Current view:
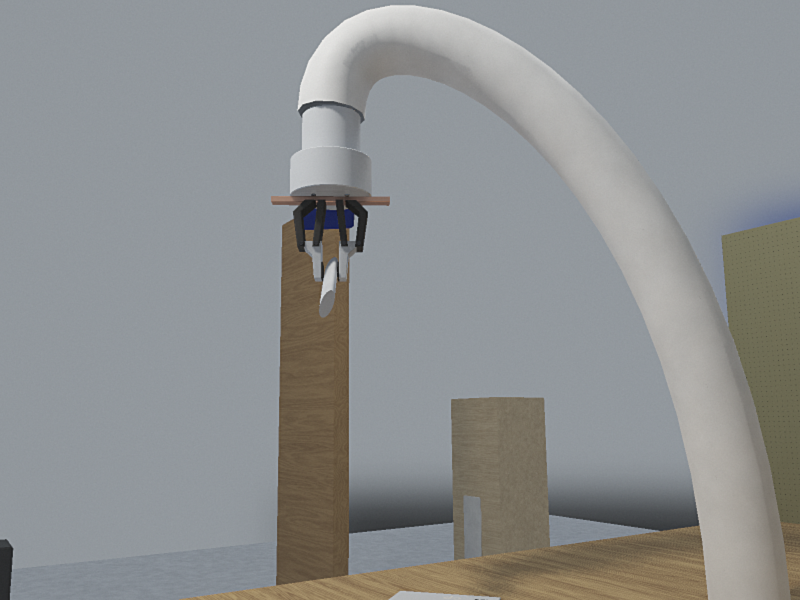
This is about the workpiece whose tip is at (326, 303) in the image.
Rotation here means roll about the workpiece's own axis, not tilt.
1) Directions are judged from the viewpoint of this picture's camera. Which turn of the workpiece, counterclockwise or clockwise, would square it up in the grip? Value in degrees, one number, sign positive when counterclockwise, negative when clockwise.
+19.5
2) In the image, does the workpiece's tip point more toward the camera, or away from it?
toward
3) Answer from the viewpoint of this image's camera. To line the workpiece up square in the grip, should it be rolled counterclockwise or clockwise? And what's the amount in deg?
19.5° counterclockwise
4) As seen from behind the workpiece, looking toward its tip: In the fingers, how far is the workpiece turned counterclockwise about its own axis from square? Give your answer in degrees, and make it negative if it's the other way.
+19.5
